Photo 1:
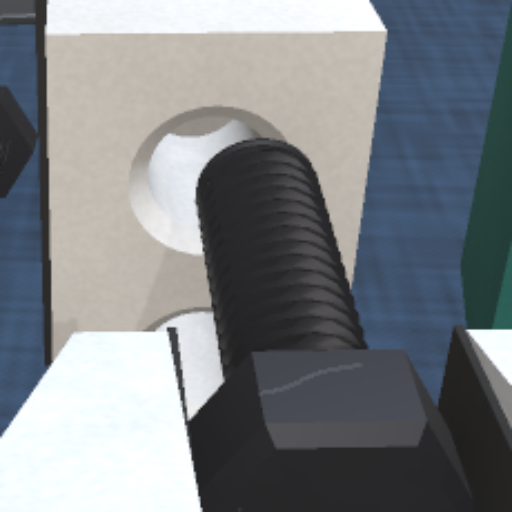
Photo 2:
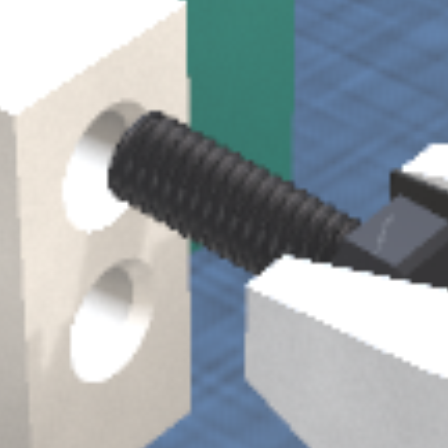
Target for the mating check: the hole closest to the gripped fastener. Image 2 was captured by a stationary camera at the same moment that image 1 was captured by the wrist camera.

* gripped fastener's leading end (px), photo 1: (255, 186)
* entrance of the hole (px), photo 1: (212, 183)
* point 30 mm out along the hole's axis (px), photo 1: (249, 368)
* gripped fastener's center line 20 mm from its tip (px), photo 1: (286, 325)
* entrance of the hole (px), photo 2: (108, 166)
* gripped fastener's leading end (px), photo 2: (136, 153)
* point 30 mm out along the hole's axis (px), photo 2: (313, 256)
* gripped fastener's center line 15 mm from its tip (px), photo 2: (237, 209)
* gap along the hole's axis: 0.09 cm
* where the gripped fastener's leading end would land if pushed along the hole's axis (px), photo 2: (130, 150)
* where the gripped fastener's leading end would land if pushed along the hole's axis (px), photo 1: (254, 182)
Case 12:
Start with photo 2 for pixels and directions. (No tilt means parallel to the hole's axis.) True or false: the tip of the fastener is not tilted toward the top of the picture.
False
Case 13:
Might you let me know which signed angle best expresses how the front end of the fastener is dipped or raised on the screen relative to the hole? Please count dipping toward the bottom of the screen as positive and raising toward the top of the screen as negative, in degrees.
-5°
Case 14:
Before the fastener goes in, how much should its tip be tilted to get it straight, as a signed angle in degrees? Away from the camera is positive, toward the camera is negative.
+6°
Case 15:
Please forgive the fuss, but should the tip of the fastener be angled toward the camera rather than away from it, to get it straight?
No
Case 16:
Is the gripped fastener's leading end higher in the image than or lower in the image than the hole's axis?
higher
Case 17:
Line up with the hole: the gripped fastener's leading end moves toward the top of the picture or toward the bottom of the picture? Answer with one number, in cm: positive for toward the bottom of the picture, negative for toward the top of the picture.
0.28
